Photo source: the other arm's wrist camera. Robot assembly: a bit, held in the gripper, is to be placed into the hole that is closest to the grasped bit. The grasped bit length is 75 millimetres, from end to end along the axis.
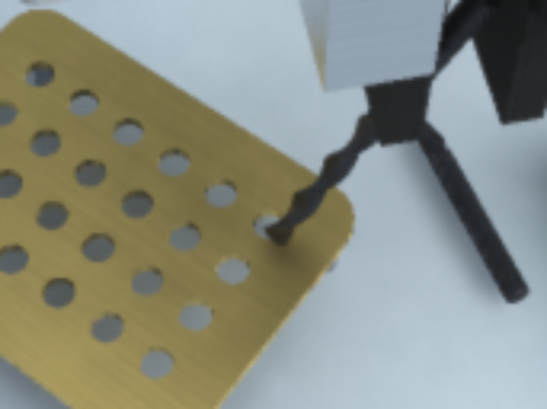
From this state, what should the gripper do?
Tilt the bit's back end 23.9 deg to the left and 4.1 deg nearer to the camera, pivoting on its lower end. Shift the bit 0.9 mm to the left and 3.0 mm further from the camera. Then push it straight in.

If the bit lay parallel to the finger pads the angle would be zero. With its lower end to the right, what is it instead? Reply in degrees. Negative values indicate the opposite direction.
-24.2

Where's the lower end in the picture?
(274, 236)

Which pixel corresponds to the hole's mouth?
(269, 224)

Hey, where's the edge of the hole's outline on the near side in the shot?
(269, 239)

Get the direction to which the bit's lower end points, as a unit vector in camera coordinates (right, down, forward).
[-0.39, 0.56, 0.73]

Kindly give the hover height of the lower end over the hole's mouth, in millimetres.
0.9 mm

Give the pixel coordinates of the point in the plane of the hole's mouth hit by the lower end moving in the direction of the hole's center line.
(274, 239)
